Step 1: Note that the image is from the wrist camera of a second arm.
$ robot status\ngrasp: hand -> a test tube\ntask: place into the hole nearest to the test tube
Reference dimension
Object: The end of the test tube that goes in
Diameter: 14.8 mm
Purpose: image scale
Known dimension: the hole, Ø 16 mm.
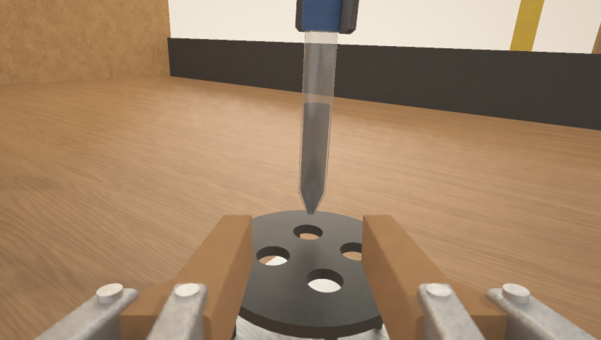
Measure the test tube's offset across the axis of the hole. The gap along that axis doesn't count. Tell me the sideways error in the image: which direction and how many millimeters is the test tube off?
Right, 0.9 mm

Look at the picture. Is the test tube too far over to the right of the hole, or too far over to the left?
right

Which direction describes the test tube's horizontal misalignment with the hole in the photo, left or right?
Right

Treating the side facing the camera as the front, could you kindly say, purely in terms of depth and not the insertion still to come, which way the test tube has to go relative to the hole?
Toward the front

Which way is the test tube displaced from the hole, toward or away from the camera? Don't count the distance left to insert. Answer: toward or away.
away

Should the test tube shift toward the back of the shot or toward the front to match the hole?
Toward the front
